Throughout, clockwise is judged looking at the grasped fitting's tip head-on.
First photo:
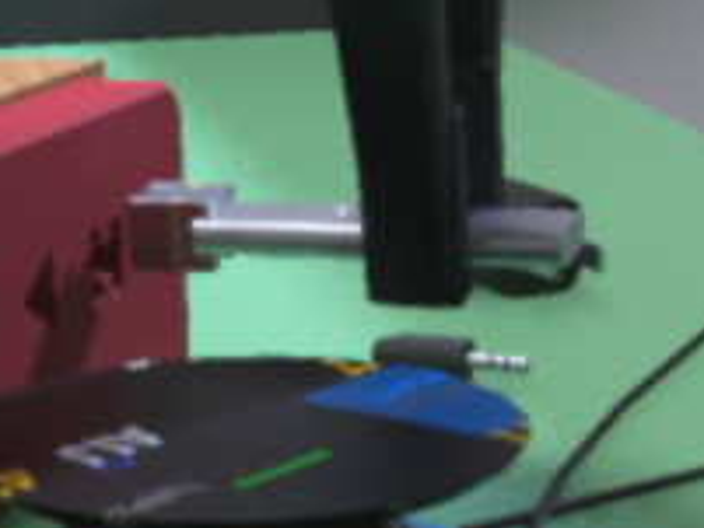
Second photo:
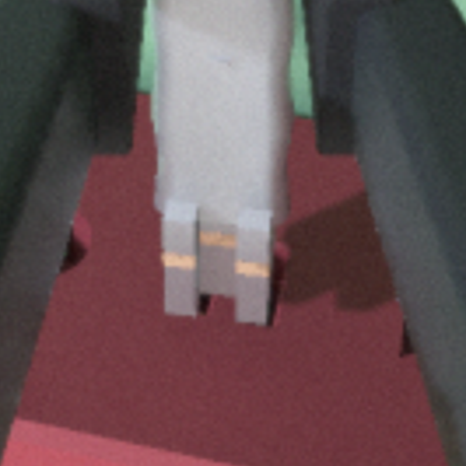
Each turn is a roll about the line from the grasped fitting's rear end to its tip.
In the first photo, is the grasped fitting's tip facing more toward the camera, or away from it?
away

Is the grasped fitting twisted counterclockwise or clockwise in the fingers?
counterclockwise

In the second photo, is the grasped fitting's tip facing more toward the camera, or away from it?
away
